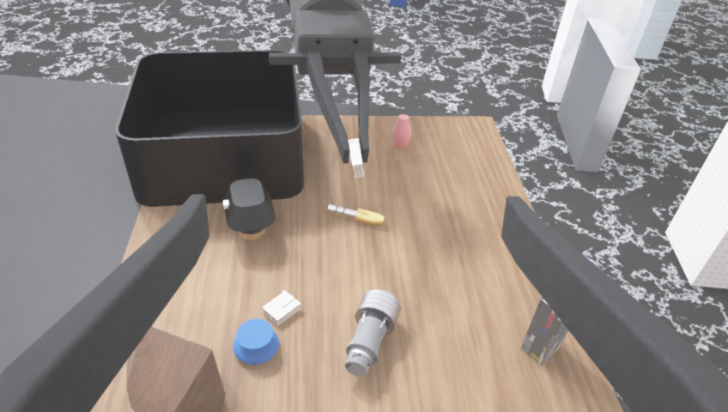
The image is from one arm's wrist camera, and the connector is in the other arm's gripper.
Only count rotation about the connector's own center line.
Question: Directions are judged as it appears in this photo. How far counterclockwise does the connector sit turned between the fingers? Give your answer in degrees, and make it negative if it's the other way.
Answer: 12
